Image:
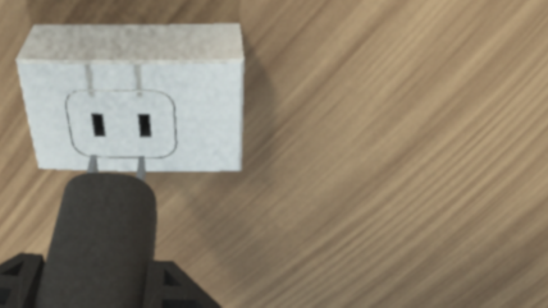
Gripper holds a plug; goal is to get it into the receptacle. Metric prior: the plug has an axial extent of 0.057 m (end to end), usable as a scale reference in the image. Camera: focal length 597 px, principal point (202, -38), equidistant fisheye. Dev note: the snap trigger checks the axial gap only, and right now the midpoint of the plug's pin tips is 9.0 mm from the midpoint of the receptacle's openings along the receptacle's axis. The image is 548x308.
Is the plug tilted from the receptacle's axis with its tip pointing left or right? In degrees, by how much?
0°
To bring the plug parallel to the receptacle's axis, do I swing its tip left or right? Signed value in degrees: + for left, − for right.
0
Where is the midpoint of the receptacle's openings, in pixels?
(121, 125)
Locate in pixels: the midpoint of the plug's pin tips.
(118, 163)
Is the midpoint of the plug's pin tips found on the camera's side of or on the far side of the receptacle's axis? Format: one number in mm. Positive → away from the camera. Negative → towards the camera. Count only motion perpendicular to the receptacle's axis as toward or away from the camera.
5.7
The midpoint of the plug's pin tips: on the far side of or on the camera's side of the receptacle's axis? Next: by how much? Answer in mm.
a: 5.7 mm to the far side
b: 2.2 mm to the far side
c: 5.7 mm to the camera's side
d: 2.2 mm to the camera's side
a
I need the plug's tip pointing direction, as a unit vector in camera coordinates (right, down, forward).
[0.00, -0.38, 0.93]
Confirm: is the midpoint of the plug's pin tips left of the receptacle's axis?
no
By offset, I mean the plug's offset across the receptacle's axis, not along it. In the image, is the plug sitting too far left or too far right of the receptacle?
Right
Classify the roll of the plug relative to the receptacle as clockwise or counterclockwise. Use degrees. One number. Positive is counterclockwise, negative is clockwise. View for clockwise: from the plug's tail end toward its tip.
-1
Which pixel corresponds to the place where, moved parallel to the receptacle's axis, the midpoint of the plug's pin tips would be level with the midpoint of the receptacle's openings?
(122, 141)
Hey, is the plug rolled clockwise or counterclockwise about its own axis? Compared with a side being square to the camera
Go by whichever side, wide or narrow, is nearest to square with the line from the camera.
counterclockwise
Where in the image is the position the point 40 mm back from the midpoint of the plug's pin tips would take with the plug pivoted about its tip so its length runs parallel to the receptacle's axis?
(98, 282)
